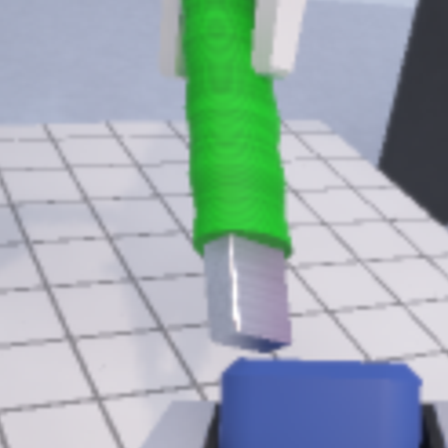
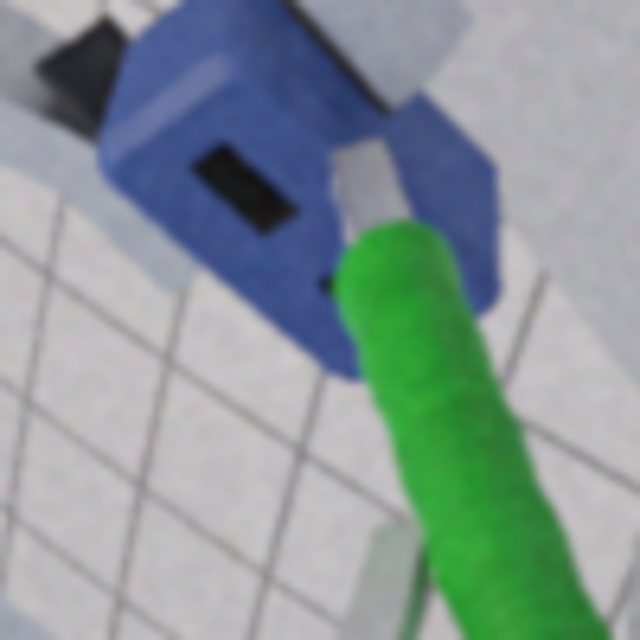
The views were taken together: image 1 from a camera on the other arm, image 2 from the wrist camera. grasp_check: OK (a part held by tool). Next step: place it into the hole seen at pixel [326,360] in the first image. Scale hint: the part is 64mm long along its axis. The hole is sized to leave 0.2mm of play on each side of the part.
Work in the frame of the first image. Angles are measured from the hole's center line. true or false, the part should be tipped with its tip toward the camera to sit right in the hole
false

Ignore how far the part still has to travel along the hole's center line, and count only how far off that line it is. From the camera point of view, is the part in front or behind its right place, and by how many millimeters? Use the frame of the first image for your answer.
Behind, 7.5 mm

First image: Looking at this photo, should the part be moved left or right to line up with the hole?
It should be moved right.

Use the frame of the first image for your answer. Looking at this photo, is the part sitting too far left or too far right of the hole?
It's sitting too far left.

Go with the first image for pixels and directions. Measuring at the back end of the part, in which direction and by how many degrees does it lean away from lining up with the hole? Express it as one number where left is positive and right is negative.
+7°

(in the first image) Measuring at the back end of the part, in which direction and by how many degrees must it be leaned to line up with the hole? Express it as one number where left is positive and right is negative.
-7°

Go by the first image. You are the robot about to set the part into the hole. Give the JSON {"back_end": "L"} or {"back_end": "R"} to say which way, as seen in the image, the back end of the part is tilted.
{"back_end": "L"}
